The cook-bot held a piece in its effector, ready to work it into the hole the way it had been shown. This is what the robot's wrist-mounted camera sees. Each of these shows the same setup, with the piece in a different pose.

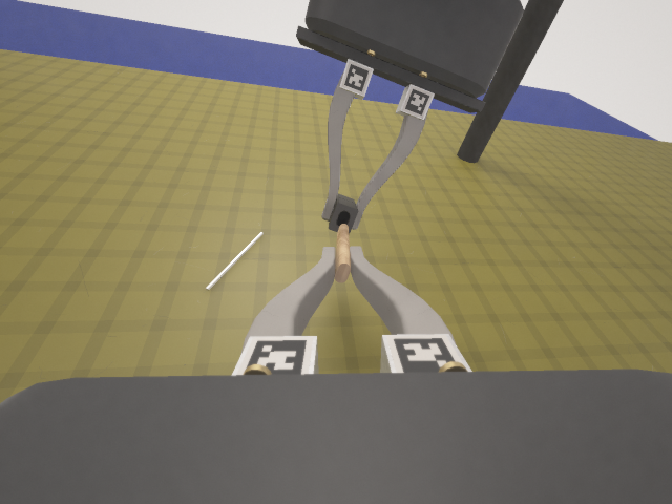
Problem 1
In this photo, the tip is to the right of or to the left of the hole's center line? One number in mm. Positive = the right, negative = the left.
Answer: -1

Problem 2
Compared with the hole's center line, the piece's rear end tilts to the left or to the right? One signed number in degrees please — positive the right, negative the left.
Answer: -1

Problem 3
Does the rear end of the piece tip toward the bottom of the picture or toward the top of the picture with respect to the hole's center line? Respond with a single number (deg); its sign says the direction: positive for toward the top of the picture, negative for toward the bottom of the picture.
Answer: -3

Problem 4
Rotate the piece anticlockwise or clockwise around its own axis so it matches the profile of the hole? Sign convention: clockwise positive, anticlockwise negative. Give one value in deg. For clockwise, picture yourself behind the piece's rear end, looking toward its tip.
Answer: 1

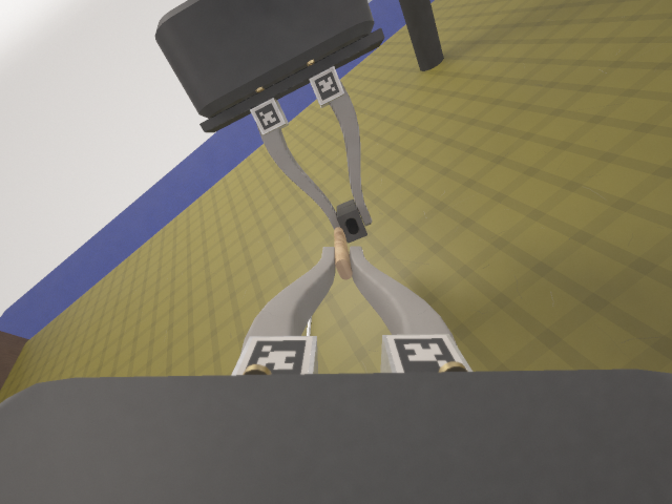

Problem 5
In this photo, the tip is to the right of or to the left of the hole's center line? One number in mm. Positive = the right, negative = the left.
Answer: -9

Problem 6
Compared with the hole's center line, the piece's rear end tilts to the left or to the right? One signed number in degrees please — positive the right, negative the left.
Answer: 1

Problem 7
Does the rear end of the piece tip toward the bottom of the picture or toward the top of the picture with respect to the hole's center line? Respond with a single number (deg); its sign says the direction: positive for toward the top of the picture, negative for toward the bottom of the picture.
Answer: 1

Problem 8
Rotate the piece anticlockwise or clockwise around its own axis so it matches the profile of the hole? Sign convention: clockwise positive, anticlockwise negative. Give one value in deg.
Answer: 0

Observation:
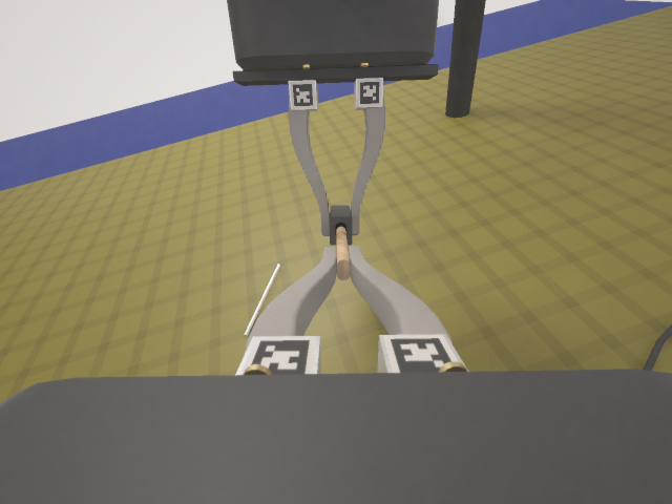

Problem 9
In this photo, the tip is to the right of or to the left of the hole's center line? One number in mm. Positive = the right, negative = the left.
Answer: 0

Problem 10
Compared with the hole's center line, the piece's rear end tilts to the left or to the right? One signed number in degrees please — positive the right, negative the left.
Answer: 0

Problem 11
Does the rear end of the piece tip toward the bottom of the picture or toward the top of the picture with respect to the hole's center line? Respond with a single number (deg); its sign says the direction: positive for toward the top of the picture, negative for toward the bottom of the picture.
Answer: 0

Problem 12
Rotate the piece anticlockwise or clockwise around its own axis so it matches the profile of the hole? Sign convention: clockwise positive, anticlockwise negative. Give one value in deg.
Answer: 0

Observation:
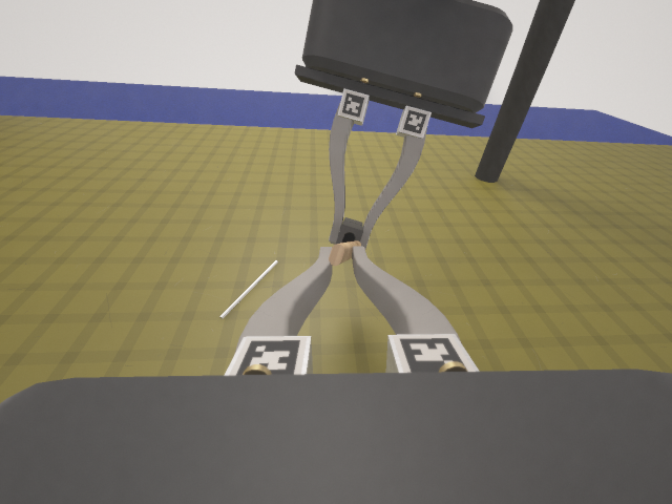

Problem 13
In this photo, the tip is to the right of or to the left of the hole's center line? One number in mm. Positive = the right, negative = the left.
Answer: 5

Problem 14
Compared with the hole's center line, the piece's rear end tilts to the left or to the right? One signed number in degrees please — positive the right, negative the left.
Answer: -7

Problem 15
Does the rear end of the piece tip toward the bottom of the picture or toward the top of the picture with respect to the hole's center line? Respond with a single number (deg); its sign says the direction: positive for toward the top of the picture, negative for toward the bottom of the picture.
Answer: 9

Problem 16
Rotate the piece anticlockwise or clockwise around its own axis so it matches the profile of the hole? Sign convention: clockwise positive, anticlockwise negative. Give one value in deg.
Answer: -1

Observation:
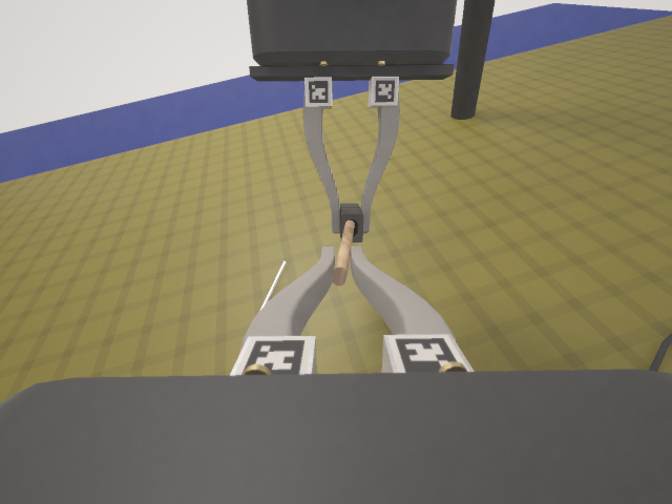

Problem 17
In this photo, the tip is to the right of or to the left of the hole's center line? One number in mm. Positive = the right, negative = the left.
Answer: -2

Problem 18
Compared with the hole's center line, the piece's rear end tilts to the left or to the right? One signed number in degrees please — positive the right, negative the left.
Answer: -6

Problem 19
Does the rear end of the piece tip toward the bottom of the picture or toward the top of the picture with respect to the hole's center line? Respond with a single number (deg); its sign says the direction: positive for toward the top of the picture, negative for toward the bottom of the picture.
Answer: -7

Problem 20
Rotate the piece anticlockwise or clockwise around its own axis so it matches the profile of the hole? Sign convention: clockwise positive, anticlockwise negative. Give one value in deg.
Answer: -10

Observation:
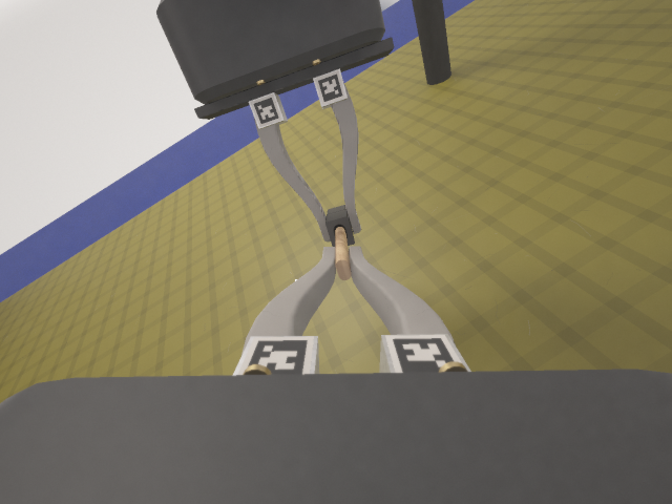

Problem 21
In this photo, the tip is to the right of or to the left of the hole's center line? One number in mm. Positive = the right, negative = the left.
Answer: 0

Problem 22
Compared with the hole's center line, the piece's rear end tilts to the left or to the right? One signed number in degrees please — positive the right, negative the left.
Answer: 0

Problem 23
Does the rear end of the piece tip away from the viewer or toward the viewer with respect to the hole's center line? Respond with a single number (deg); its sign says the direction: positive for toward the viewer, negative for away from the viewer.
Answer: 0

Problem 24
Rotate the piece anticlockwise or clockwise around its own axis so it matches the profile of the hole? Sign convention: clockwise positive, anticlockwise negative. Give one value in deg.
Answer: 0

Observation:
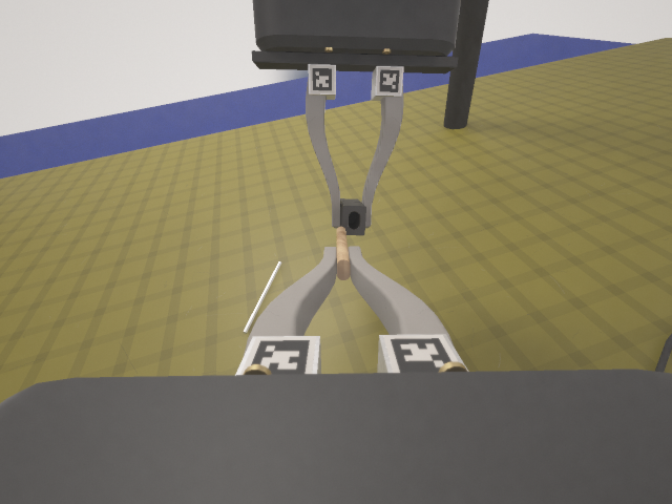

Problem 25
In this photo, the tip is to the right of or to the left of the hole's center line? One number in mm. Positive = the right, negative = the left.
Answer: -9

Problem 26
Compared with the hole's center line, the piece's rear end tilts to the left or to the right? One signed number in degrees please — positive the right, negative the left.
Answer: -2

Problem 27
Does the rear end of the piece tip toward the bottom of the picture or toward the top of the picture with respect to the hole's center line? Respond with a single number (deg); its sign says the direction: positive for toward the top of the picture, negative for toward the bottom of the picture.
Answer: -3

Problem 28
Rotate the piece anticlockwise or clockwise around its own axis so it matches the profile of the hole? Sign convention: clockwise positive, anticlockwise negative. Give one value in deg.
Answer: 2
